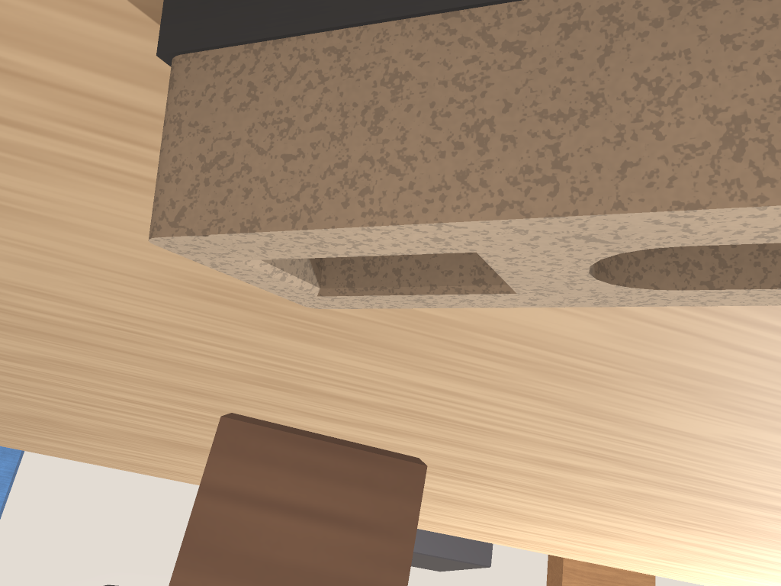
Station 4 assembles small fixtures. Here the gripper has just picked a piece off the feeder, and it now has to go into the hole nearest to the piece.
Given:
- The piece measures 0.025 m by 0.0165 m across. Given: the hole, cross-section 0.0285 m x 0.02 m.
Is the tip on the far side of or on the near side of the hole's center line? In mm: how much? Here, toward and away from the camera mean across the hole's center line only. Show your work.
Tip at (319,450), hole at (383,277)
Gap along the axis ≈ 22.5 mm
Pushed straight in, it lands at (333,278)
Its miss has a component of 4.6 px to the far side
Scale that way ≈ 1.62 px/mm
Offset = 4.6 / 1.62 = 2.8 mm
Answer: 2.8 mm to the far side
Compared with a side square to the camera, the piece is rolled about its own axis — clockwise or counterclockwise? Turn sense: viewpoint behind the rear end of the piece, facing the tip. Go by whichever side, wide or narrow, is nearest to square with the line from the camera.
Clockwise
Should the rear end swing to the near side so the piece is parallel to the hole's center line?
No
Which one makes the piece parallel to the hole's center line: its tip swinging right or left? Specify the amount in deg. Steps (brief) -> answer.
Tip at (319,450)
10 mm back along its center line: (301,529)
If it were straight, that would be at (313,532)
The difference has a component of 11.6 px left
At about 8.13 px/mm, that's 11.6 / 8.13 = 1.4 mm
Its rear end leans asin(1.4 / 10) = 8° that way, so its tip points right
Answer: 8° left
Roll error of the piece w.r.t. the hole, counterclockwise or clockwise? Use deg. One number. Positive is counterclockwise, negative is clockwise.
-30
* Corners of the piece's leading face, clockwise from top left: (231,412), (418,457), (395,482), (231,443)
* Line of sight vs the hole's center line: 77°
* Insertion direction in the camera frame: [0.06, -0.98, 0.20]
